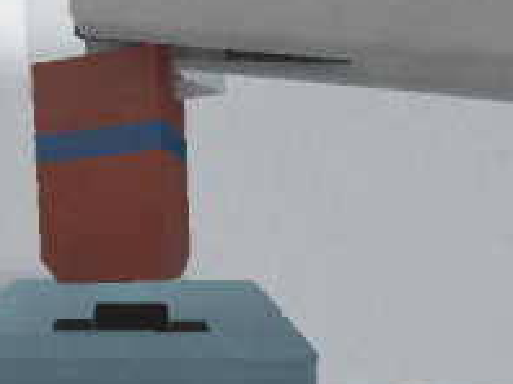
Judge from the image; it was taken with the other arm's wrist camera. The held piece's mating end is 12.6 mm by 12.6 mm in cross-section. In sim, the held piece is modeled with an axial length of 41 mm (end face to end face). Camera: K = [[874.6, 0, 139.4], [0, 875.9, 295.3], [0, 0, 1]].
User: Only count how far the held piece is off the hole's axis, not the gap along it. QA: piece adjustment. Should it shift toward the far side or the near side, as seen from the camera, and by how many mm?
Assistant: Far side, 3.1 mm

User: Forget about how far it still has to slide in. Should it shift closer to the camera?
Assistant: No

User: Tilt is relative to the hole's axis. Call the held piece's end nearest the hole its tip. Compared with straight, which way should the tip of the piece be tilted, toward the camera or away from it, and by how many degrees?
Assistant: Away from the camera, 8°

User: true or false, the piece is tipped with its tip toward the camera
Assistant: true

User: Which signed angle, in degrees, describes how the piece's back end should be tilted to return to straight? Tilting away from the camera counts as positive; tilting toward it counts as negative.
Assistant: -8°

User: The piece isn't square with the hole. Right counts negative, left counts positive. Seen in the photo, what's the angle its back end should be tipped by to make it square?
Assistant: -3°

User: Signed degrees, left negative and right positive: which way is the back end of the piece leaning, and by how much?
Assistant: -3°
